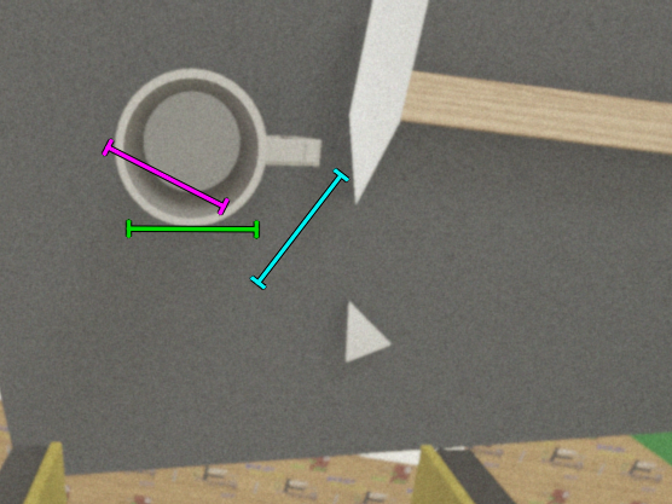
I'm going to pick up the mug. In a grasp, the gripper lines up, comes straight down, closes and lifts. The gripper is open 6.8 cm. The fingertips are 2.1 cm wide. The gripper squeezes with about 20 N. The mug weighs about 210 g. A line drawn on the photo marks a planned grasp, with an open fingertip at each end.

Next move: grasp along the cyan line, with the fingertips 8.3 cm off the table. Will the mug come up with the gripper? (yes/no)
no
